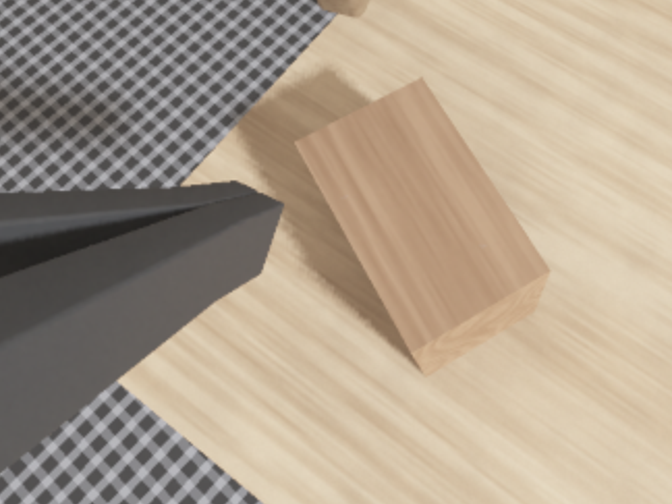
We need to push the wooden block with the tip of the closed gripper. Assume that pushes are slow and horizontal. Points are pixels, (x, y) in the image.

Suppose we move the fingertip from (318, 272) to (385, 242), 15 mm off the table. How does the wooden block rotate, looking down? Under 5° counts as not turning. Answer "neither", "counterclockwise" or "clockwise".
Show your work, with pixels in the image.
In the image, it goes mostly right.
The center of mass is at (424, 234). Projected to the push's height, it's at (427, 248).
The push's line passes above the center of mass.
Pushing right, above the center of mass, turns it clockwise.
Answer: clockwise
